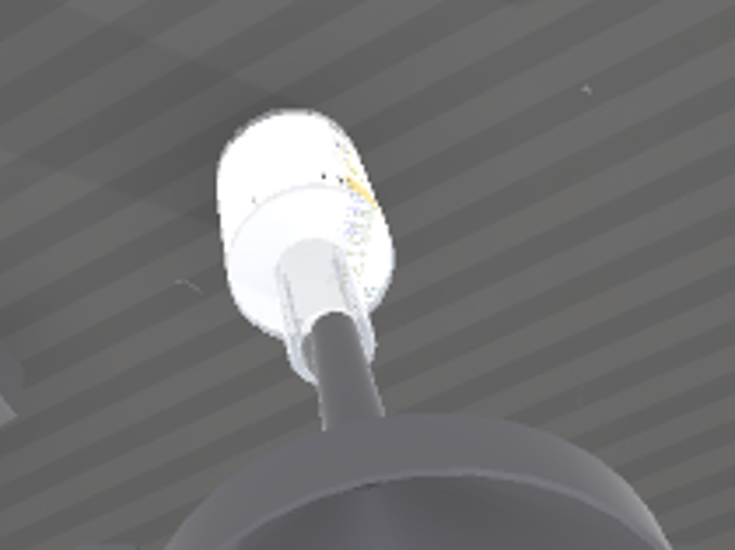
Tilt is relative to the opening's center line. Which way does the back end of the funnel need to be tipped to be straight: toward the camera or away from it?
The back end needs to be tipped away from the camera.

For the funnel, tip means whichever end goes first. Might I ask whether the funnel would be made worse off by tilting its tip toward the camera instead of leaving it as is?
No

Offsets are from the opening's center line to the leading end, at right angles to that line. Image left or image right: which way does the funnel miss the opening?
Image right

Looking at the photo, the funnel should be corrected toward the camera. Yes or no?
No

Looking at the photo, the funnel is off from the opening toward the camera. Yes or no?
Yes

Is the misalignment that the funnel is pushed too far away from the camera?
No
